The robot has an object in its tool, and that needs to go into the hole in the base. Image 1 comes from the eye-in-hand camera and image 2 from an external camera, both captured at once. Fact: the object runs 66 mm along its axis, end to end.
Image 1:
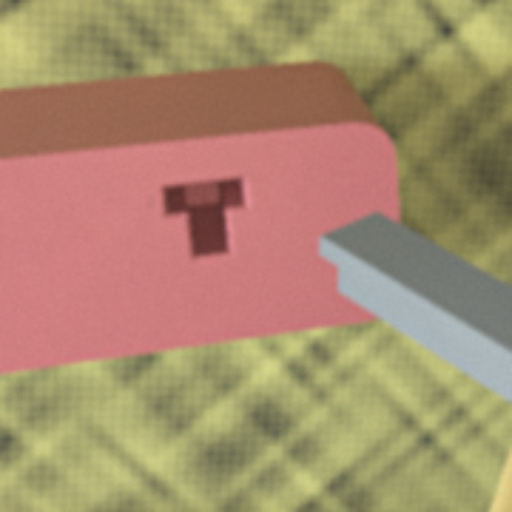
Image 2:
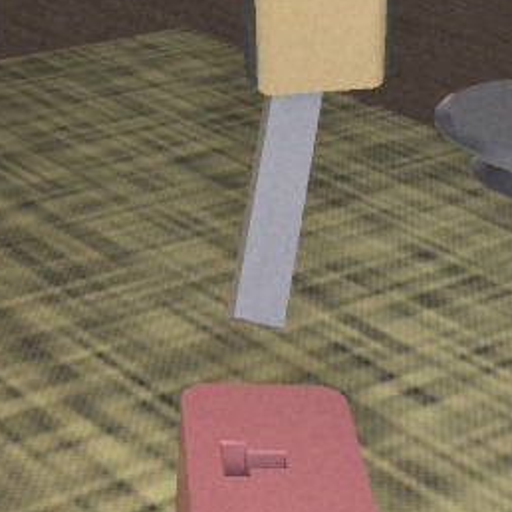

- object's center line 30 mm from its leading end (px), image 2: (287, 137)
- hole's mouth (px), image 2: (254, 458)
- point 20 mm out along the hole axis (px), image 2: (263, 339)
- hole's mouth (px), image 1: (208, 220)
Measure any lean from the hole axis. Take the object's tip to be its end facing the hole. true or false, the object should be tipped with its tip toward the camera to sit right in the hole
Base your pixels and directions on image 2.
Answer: false
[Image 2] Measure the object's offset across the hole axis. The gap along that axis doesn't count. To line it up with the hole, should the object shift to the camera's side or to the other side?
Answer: the camera's side
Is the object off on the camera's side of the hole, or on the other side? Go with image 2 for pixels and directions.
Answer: the other side
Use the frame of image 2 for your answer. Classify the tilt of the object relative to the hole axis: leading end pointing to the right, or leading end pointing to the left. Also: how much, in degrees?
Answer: left, 6°
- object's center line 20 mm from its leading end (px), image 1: (476, 332)
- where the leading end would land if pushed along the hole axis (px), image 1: (329, 208)
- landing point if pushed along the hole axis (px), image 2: (249, 410)
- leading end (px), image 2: (255, 323)
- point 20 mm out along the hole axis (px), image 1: (220, 285)
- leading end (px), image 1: (349, 254)
